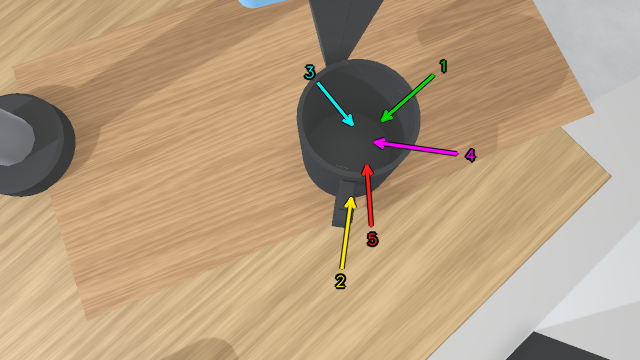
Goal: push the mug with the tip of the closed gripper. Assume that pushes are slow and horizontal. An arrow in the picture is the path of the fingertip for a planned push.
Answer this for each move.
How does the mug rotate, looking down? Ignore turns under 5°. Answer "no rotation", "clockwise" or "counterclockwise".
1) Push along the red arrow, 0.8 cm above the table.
counterclockwise
